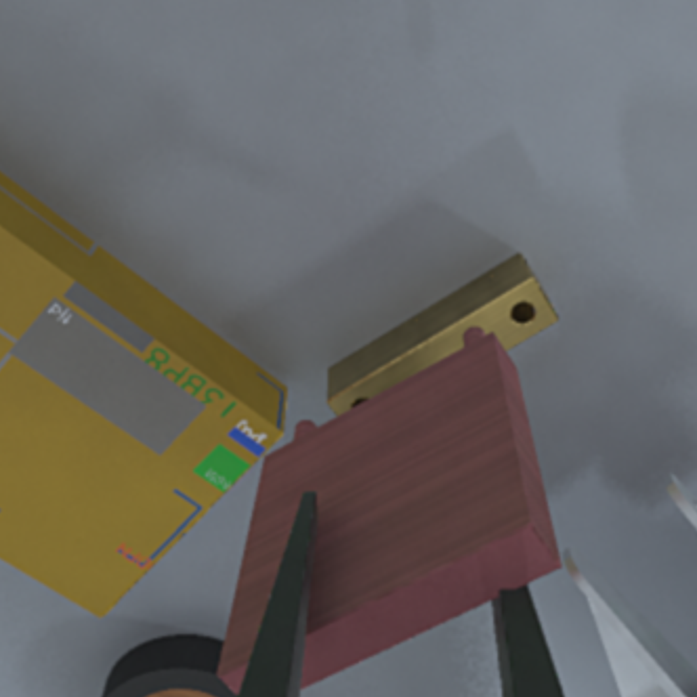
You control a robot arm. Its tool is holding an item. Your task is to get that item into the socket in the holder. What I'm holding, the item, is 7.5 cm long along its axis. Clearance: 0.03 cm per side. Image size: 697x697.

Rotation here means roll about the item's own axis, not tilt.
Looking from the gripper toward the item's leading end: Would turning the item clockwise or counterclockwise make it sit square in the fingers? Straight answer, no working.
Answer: Clockwise
